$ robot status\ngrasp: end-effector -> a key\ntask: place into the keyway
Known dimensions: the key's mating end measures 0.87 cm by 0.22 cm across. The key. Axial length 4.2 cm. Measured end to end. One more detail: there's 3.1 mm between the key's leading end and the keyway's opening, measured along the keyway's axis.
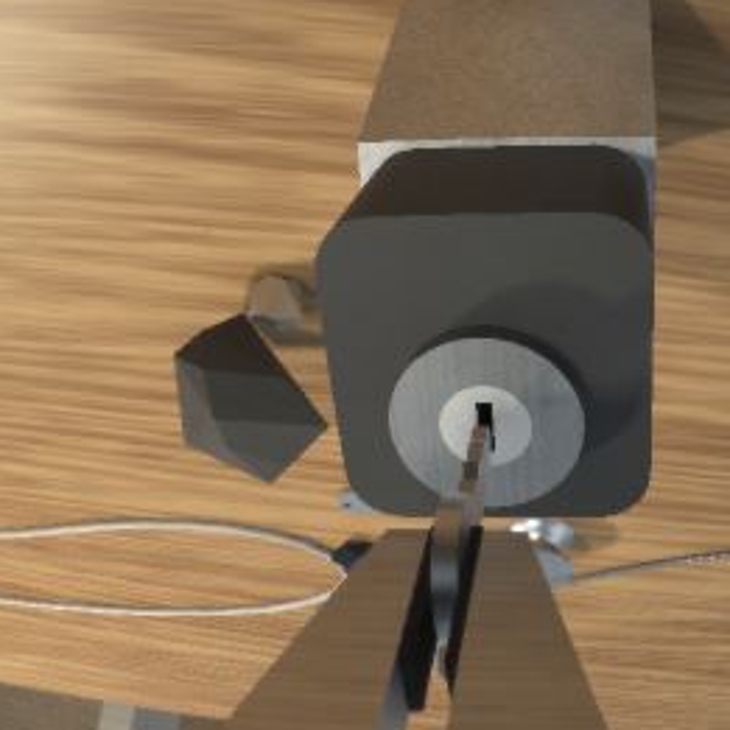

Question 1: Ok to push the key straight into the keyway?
Yes. It's lined up and straight, so slide it straight in.
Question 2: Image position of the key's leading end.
(483, 437)
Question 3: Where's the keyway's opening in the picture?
(485, 426)
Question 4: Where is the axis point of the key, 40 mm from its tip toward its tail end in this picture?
(449, 609)
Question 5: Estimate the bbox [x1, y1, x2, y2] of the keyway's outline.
[475, 401, 495, 451]
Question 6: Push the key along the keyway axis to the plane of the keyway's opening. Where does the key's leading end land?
(485, 426)
